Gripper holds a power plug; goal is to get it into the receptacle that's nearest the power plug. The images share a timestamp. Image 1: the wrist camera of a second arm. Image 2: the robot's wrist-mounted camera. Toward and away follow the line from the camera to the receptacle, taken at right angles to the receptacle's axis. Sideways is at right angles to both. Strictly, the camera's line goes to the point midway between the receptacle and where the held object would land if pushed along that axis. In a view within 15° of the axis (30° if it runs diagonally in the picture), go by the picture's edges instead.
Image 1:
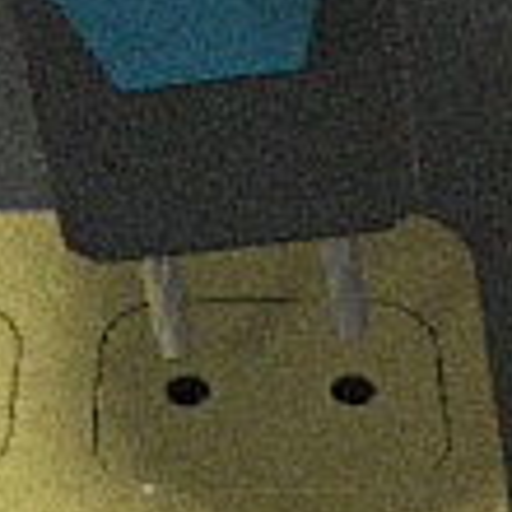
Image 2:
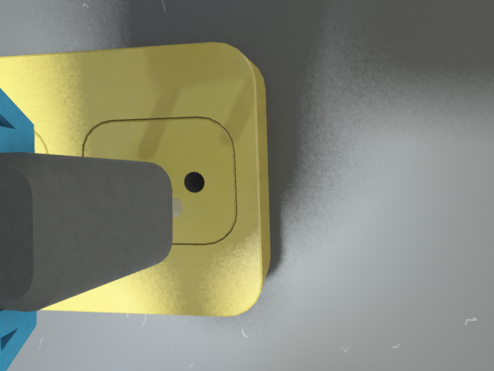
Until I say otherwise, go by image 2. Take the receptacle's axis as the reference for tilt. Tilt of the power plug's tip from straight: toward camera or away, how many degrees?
Toward, 5°
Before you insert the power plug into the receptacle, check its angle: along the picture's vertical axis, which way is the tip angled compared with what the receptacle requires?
Down
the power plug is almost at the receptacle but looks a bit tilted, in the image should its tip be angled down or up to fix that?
its tip should be angled up.
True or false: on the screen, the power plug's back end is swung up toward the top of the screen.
True
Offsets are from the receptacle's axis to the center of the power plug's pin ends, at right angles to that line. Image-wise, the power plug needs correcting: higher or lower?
Higher
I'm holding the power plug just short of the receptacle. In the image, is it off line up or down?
down
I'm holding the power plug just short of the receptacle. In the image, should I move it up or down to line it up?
up
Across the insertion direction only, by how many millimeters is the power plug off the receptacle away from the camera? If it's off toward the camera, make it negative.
+2.3 mm
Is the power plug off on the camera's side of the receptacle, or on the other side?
the other side
